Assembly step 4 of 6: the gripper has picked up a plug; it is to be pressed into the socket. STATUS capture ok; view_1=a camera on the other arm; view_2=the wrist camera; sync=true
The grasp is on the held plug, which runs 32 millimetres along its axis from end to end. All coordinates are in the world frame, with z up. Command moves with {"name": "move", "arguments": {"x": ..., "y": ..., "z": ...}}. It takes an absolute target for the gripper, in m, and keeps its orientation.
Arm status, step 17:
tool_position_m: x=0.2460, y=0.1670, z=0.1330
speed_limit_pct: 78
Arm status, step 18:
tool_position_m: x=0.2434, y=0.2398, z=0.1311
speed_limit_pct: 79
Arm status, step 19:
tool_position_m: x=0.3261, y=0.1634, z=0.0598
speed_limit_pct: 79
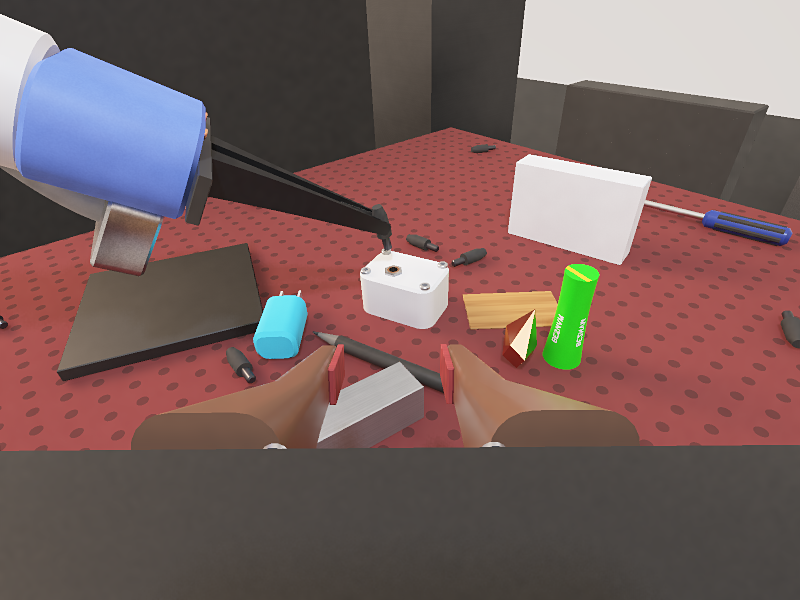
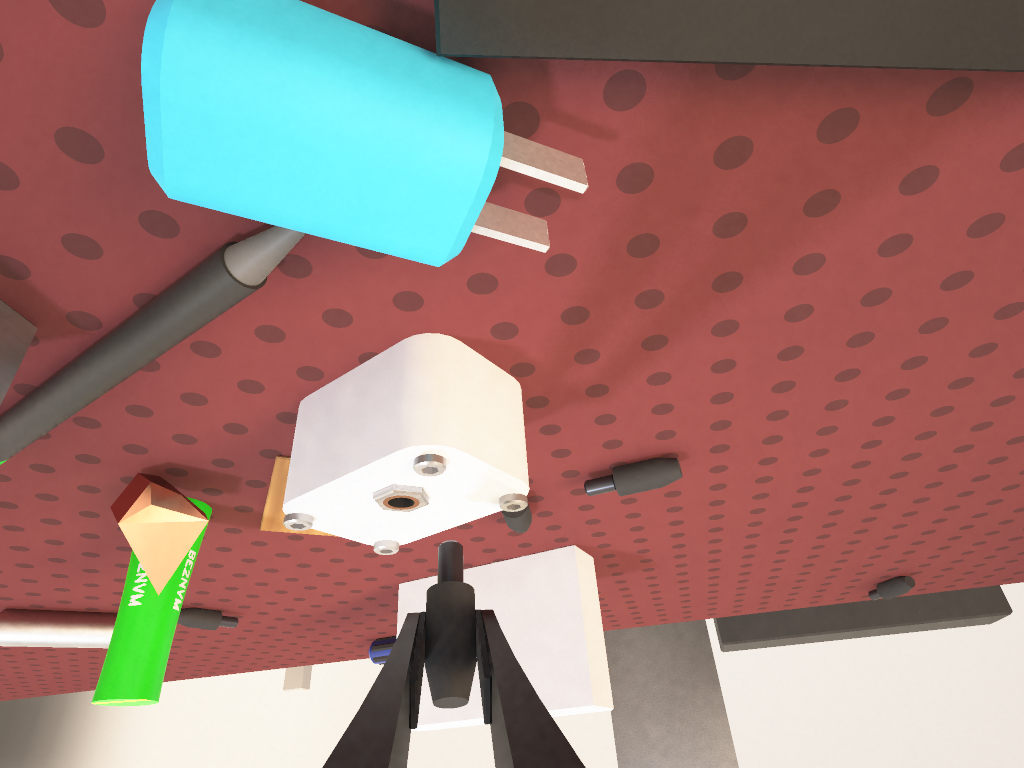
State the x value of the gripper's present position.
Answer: 0.3261 m
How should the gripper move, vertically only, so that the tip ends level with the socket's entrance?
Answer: {"name": "move", "arguments": {"x": 0.3261, "y": 0.1634, "z": 0.0500}}
